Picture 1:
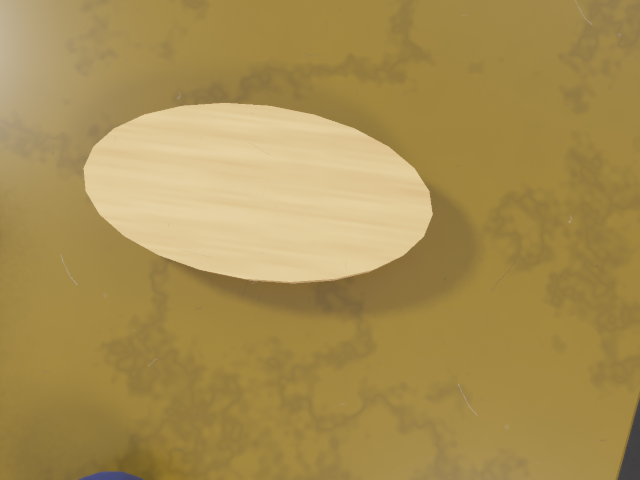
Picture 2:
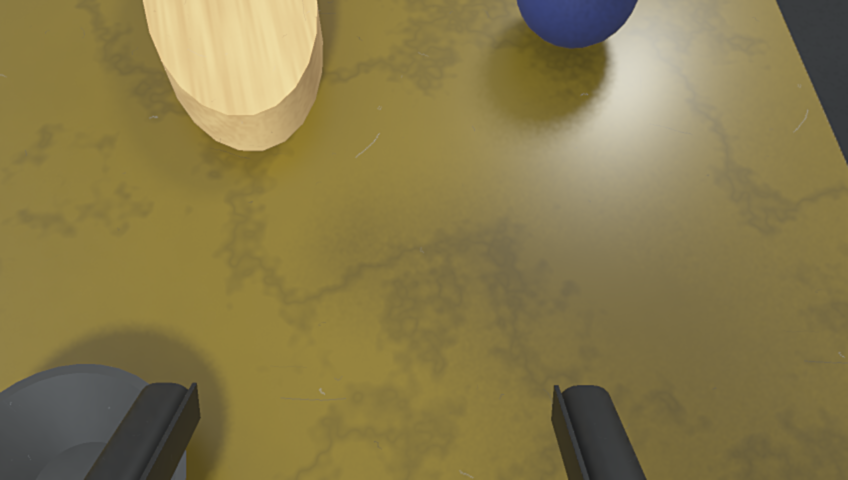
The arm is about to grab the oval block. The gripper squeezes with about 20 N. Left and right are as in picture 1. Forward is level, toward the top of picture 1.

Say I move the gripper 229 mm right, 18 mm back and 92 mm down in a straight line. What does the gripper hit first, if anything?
The oval block
